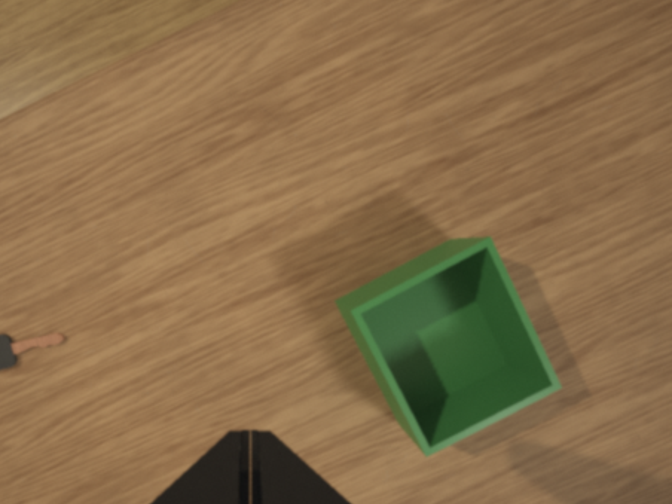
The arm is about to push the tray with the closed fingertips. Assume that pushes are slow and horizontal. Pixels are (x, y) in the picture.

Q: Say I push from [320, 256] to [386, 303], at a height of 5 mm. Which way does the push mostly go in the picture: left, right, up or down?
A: right

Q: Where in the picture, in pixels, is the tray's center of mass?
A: [436, 339]

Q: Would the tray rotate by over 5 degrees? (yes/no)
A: no
